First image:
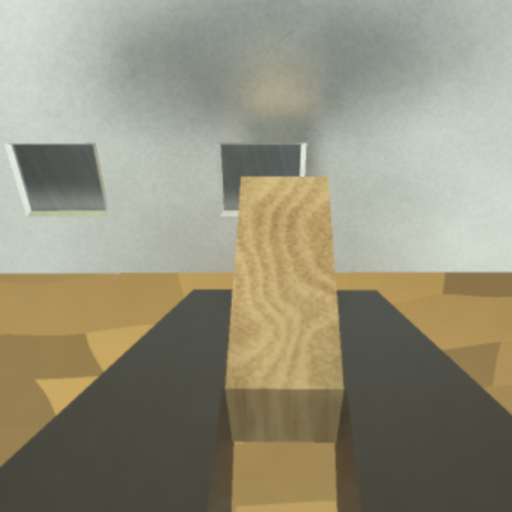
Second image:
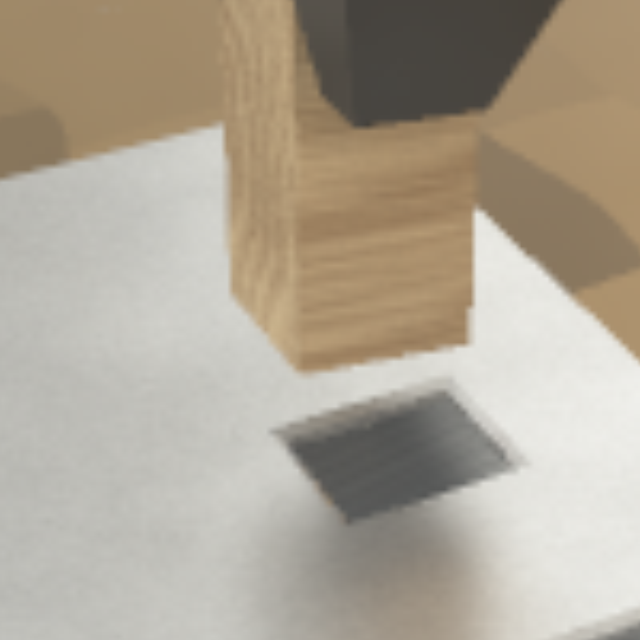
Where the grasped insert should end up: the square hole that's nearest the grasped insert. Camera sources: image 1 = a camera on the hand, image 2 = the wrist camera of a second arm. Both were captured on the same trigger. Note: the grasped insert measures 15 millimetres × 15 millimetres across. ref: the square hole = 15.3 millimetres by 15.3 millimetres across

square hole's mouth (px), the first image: [261, 181]
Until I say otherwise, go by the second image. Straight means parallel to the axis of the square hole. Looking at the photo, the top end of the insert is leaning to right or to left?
right
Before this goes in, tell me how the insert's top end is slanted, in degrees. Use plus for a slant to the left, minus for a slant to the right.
-8°
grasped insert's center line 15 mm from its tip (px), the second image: [349, 150]
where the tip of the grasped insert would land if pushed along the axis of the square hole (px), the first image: [283, 175]
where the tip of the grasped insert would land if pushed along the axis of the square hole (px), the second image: [366, 427]
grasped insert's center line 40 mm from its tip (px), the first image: [284, 408]
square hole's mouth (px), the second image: [399, 446]
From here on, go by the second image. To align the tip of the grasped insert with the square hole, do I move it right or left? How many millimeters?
right, 2.5 mm
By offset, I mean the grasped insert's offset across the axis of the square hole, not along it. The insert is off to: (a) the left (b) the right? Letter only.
a
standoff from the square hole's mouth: 10.8 mm
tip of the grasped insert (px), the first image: [284, 208]
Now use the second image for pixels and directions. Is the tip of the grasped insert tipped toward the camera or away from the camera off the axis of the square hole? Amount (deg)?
toward, 1°
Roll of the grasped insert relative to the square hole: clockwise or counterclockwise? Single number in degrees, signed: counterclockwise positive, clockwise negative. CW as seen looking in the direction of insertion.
1
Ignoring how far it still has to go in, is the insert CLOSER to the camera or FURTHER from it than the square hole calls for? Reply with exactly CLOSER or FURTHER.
FURTHER
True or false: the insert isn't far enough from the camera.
False
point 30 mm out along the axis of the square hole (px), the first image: [260, 285]
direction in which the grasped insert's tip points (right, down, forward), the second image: [-0.11, 0.81, 0.58]
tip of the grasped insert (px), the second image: [349, 318]
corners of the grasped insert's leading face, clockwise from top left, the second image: [230, 293], [395, 265], [470, 344], [299, 376]
